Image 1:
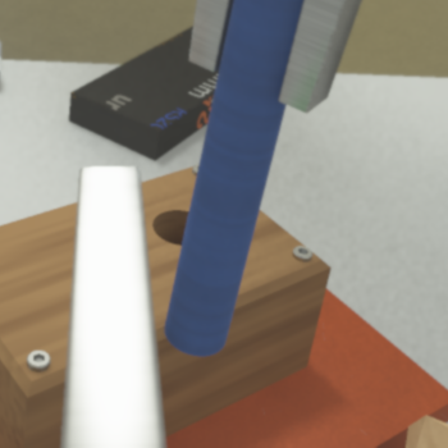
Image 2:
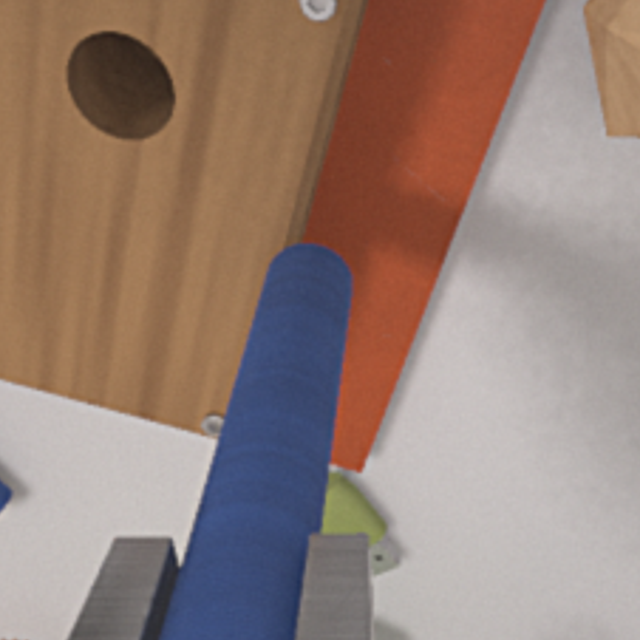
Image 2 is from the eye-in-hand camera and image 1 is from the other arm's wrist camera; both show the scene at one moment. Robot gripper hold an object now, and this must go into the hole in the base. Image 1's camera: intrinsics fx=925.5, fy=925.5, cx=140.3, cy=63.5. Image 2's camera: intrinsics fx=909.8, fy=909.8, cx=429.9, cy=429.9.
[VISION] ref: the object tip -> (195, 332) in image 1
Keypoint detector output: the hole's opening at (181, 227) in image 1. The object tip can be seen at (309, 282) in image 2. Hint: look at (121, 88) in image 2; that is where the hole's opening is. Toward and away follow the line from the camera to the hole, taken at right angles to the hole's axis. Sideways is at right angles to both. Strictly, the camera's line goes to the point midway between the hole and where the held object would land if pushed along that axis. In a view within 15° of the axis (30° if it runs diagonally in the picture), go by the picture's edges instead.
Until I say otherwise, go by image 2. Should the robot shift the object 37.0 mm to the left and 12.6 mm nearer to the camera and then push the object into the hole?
No. Swing the object's rear end 2 deg further from the camera, pivoting on its tip. Then make that move, and guide it straight in.
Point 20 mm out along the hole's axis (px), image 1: (191, 162)
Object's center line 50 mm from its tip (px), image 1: (239, 143)
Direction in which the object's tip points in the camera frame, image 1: [-0.15, 0.88, 0.45]
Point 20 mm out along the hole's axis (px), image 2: (72, 140)
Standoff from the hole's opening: 0.5 mm
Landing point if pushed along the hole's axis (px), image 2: (310, 281)
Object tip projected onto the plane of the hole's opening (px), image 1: (194, 334)
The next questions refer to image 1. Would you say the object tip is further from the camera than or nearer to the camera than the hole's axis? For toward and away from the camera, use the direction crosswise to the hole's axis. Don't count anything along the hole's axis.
Nearer
